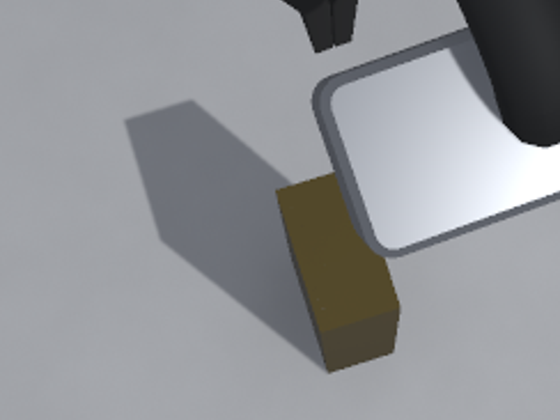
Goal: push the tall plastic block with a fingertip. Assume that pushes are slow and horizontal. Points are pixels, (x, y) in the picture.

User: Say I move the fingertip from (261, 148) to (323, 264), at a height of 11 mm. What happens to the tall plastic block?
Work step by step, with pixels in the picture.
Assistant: In the picture, it goes mostly down.
The center of mass is at (339, 279). Projected to the push's height, it's at (341, 299).
The push's line passes through the center of mass.
Pushing down, through the center of mass, slides it with almost no turn.
Answer: It slides along with almost no turn.
